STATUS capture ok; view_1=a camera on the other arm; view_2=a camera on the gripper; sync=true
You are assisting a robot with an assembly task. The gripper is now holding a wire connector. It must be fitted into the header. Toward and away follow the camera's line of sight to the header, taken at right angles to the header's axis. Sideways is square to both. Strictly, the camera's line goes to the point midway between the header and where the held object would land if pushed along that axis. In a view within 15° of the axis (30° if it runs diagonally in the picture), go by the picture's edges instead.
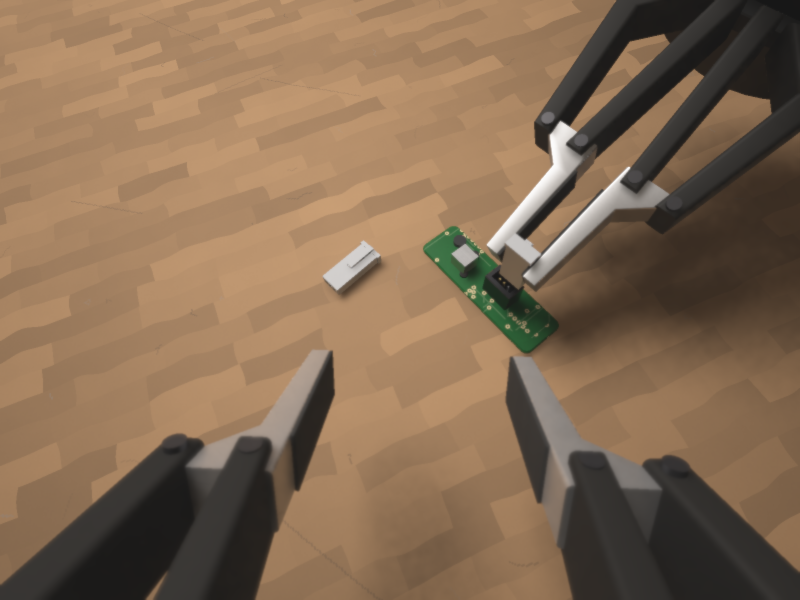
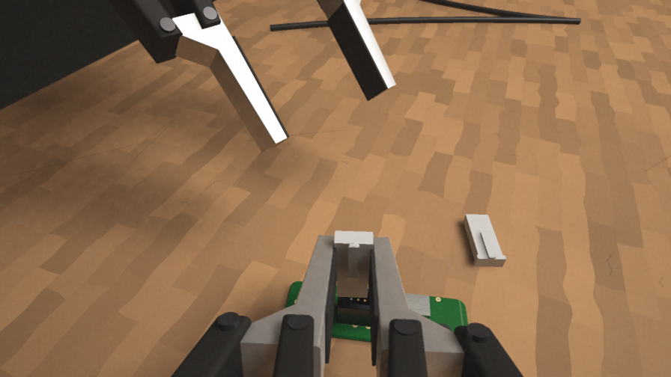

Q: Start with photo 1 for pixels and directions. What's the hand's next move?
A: Tilt the wire connector's top 6° farther from the camera, pivoting on its tip. Twist it 4° clockwise, as seen from its top. Shift the wire connector 2.6 mm left. Then push it straight in.
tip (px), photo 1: [512, 277]
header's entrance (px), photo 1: [504, 281]
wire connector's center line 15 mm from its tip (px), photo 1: [518, 262]
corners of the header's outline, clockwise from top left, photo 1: [491, 276], [500, 269], [518, 286], [509, 293]
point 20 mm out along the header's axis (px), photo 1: [513, 256]
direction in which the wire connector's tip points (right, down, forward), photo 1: [0.11, 0.35, 0.93]
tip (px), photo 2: [352, 291]
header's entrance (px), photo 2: [358, 297]
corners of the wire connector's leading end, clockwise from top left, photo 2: [337, 285], [367, 286], [367, 298], [336, 297]
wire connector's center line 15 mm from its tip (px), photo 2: [353, 262]
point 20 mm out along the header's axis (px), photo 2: [361, 264]
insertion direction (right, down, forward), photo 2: [-0.01, 0.73, 0.68]
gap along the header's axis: 4.9 mm
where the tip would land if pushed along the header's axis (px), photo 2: [351, 299]
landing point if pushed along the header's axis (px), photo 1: [510, 283]
